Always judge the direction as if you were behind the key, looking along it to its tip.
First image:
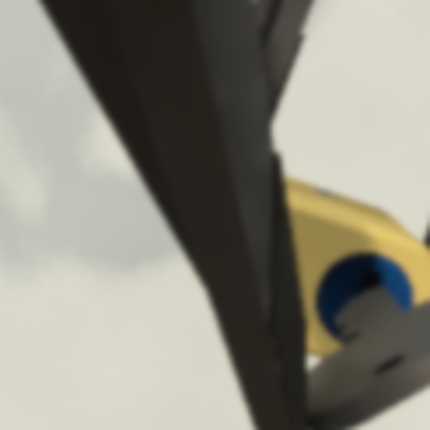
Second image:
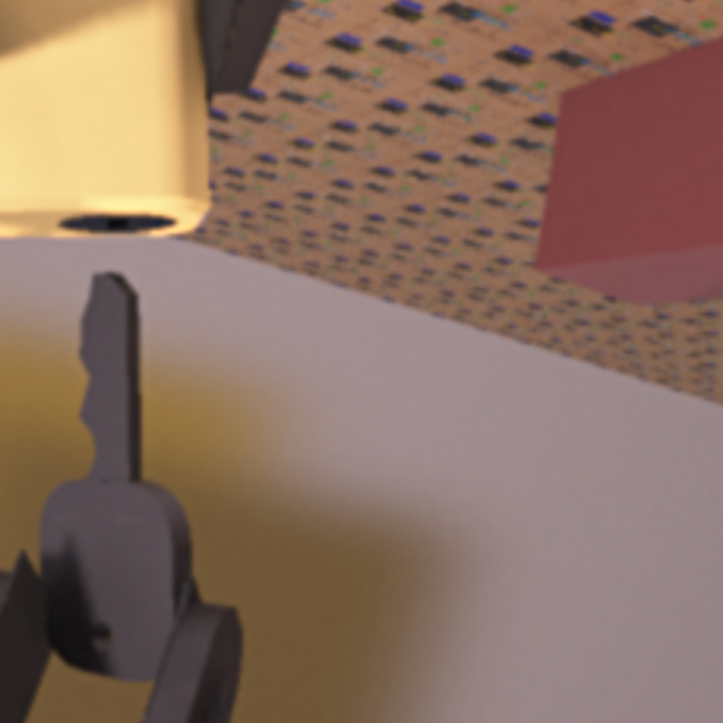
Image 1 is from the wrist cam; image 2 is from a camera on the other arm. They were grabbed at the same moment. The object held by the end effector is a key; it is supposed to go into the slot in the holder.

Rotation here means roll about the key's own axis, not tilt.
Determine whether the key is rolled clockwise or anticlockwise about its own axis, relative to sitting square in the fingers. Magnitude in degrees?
anticlockwise, 27°
